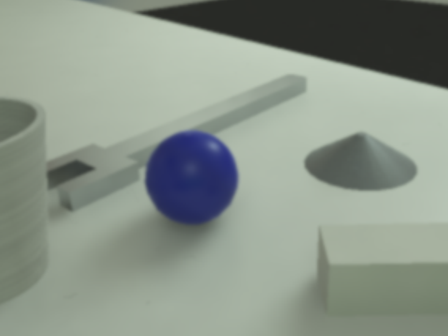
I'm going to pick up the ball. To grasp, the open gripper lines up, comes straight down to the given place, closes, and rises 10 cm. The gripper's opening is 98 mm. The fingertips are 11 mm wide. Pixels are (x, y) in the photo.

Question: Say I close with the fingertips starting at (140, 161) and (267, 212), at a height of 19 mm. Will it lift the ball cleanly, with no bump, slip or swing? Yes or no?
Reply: Yes
